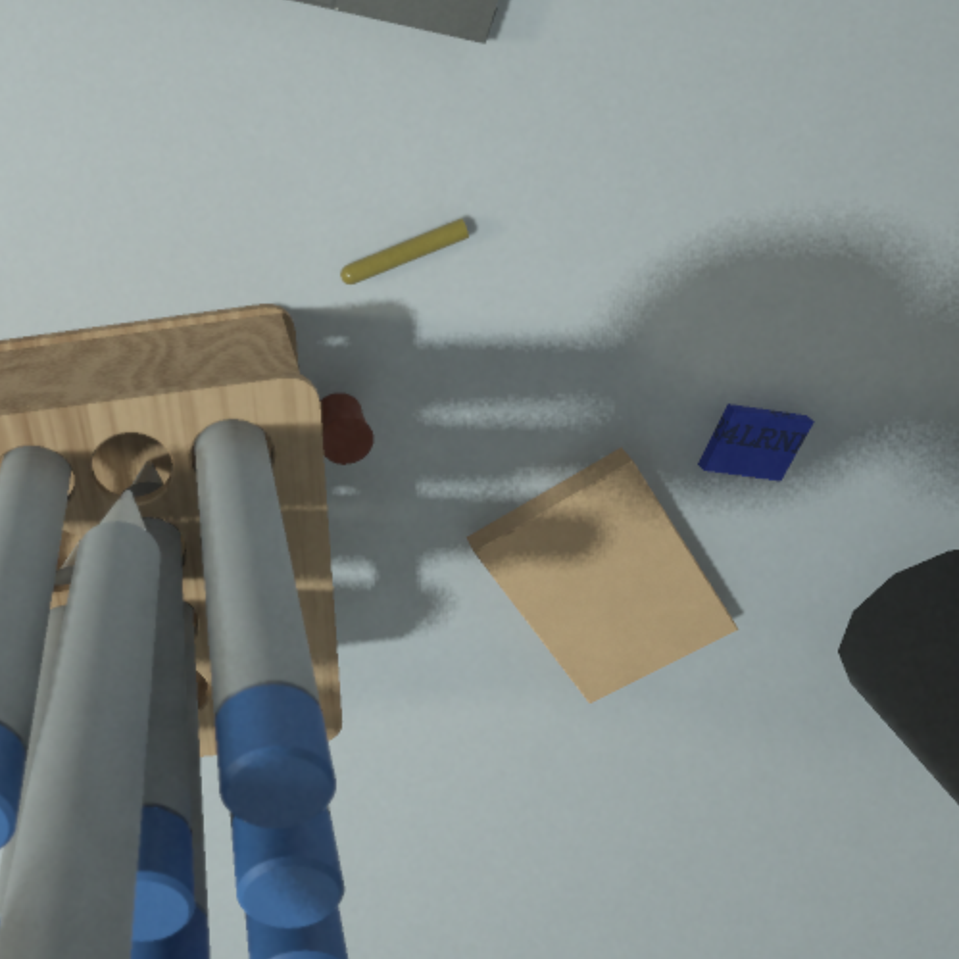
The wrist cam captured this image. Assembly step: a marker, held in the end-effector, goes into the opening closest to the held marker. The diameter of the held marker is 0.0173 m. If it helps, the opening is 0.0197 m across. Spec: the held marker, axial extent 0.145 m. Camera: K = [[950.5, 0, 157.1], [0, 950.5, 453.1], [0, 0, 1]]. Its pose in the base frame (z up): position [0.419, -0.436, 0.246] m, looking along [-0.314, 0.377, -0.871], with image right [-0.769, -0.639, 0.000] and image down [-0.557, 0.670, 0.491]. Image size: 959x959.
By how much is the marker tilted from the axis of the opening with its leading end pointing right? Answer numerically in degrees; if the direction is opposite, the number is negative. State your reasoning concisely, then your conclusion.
Leading end at (127, 493)
50 mm back along its center line: (108, 633)
If it were straight, that would be at (120, 635)
The difference has a component of 12.5 px left
At about 5.38 px/mm, that's 12.5 / 5.38 = 2.3 mm
Its tail end leans asin(2.3 / 50) = 3° that way, so its leading end points right
=> 3

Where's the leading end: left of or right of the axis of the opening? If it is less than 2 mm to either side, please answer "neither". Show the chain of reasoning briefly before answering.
Leading end at (127, 493), opening at (132, 469)
Gap along the axis ≈ 10.0 mm
Pushed straight in, it lands at (128, 471)
Its miss has a component of 3.0 px left
Scale that way ≈ 4.15 px/mm
Offset = 3.0 / 4.15 = 0.7 mm
=> neither

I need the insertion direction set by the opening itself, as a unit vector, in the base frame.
[0.00, 0.00, -1.00]

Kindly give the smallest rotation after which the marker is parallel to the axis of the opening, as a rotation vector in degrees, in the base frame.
[1, -2, 0]

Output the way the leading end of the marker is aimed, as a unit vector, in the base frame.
[-0.04, -0.02, -1.00]

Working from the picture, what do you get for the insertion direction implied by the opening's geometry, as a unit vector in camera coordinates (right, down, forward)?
[0.00, -0.49, 0.87]

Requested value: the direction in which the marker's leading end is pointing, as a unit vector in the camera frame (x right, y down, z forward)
[0.05, -0.48, 0.87]

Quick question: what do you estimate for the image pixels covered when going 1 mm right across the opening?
4.2

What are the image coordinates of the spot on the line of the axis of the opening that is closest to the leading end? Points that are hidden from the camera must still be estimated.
(131, 491)

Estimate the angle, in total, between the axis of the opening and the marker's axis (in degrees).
3°
